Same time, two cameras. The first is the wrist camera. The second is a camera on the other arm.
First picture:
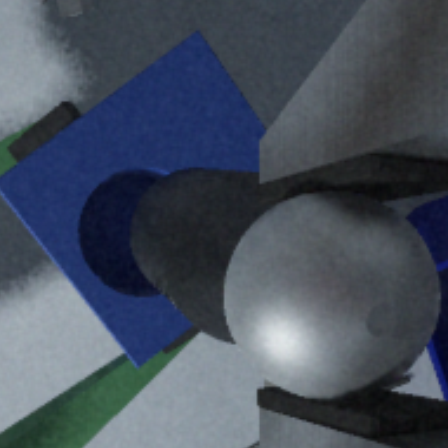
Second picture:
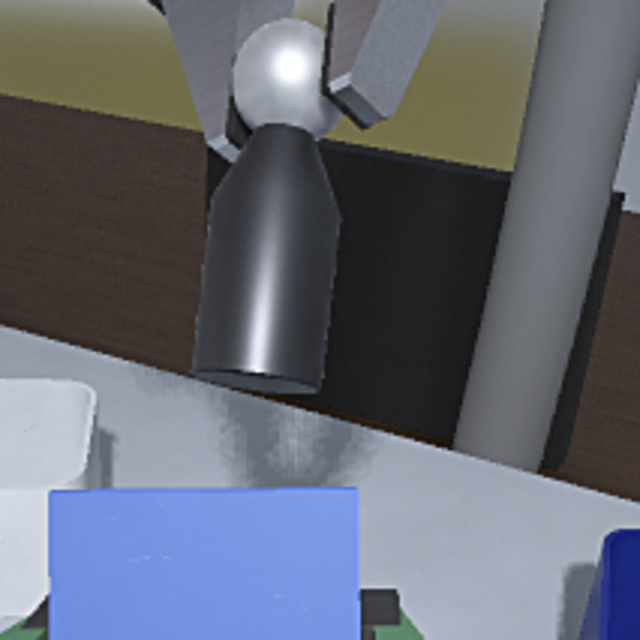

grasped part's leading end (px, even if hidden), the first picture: [193, 233]
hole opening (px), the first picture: [143, 232]
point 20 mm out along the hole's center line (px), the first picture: [159, 233]
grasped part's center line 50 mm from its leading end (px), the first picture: [341, 301]
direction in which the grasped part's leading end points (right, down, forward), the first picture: [-0.22, -0.21, 0.95]
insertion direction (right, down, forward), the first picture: [-0.16, -0.10, 0.98]
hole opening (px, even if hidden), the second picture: [230, 492]
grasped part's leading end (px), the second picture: [256, 383]
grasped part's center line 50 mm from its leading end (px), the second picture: [292, 68]
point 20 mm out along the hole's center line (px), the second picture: [229, 362]
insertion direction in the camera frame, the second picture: [0.01, 1.00, 0.00]
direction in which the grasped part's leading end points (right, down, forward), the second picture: [-0.12, 0.99, 0.01]
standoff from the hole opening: 17.4 mm
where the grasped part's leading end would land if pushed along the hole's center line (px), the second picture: [257, 493]
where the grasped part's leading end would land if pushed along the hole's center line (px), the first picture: [175, 233]
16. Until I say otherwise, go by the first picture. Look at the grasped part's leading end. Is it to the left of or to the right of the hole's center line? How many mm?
right, 5.9 mm
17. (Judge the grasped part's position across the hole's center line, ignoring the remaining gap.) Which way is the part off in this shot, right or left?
It's off to the right.
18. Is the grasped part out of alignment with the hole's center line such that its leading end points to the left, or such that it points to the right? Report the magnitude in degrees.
left, 3°
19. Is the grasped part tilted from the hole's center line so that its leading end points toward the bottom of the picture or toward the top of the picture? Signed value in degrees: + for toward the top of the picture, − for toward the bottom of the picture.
6
